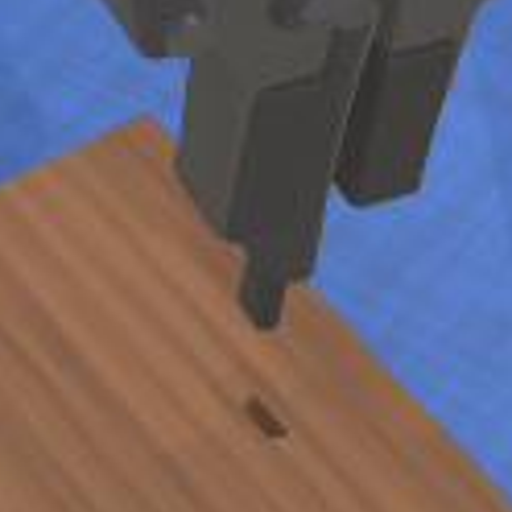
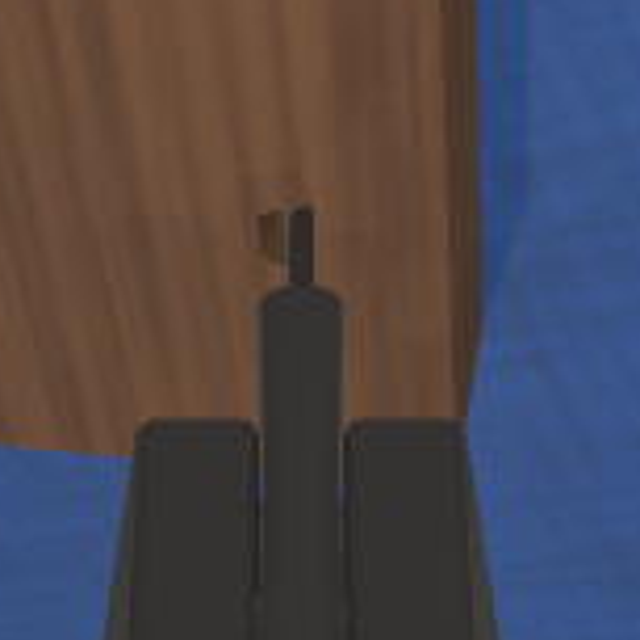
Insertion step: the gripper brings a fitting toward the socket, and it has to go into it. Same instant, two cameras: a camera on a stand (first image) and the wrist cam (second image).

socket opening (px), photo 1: (263, 418)
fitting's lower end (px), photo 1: (253, 314)
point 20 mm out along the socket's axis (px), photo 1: (258, 296)
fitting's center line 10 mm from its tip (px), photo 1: (268, 252)
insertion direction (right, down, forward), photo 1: [0.08, 0.73, 0.68]
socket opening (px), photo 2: (272, 237)
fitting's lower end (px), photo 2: (301, 226)
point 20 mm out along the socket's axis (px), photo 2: (226, 408)
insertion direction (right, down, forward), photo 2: [0.18, -0.75, 0.63]
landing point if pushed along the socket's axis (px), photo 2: (315, 172)
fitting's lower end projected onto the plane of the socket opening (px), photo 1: (255, 354)

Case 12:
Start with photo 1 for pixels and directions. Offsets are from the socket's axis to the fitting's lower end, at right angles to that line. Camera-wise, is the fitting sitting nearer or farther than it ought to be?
farther

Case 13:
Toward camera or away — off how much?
9.2 mm away from the camera.

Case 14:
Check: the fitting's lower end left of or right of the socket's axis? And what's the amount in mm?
left, 0.6 mm

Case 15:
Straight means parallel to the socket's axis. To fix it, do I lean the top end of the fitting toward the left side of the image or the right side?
Left side

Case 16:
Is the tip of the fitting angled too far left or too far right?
Too far left

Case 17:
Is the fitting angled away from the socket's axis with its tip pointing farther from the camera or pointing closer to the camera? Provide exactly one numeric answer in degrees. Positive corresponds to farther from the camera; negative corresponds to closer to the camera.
-1.4

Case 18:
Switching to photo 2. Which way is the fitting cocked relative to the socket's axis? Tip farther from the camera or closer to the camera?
closer
